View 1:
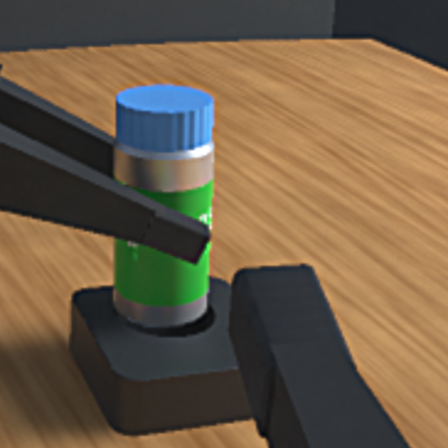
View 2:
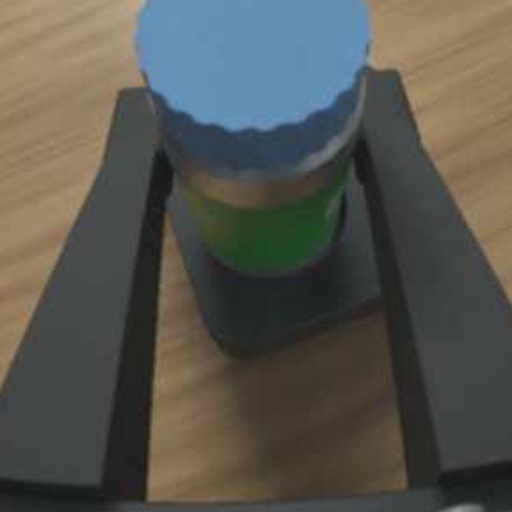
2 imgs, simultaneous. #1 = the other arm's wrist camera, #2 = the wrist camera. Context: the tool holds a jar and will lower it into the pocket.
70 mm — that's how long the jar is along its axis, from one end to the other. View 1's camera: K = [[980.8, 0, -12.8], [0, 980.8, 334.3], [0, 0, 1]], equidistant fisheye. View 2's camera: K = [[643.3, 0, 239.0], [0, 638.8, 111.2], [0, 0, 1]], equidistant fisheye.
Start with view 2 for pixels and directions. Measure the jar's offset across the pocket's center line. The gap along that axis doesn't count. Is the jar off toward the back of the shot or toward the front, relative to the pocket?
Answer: Toward the front

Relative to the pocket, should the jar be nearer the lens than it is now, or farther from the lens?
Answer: Farther

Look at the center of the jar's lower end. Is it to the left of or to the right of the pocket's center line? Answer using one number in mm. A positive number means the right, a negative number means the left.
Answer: -1.2

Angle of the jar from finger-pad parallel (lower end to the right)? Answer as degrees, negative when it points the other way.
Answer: -0.9

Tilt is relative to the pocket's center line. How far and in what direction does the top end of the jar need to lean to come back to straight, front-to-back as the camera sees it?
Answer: 2.8° away from the camera

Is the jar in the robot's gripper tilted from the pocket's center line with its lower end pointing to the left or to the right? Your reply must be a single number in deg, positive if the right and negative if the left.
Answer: -0.5
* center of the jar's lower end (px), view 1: (160, 307)
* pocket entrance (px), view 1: (165, 312)
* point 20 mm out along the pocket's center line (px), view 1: (170, 256)
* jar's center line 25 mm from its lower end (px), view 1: (162, 237)
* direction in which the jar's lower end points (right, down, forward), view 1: [0.06, 0.86, 0.50]
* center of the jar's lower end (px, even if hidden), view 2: (267, 212)
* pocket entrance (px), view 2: (271, 206)
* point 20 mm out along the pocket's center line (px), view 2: (268, 167)
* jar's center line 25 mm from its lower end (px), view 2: (263, 168)
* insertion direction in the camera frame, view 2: [0.08, 0.50, 0.86]
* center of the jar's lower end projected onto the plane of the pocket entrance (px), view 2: (267, 213)
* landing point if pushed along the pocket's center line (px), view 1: (159, 310)

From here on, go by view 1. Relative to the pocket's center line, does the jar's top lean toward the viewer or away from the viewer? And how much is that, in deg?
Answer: 0.9° toward
